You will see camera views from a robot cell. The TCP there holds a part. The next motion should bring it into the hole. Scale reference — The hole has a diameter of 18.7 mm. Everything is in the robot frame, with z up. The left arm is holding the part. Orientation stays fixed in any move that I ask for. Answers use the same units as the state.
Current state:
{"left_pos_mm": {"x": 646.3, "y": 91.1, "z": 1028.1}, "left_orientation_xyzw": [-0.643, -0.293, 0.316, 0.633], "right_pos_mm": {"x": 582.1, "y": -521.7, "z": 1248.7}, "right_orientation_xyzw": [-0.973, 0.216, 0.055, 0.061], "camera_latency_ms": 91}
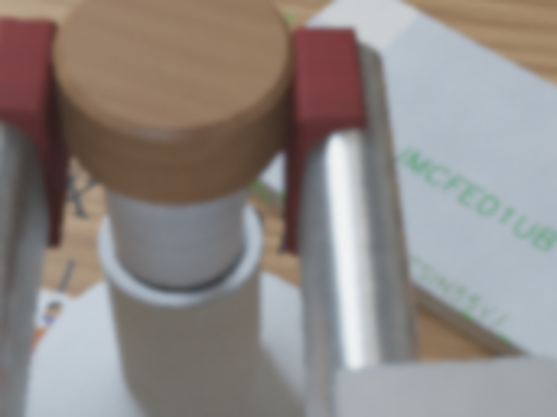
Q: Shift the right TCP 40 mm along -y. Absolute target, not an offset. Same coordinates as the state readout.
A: {"x": 582.1, "y": -561.7, "z": 1248.7}
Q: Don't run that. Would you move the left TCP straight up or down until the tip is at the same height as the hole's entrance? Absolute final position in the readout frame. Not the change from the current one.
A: {"x": 646.3, "y": 91.1, "z": 1018.6}
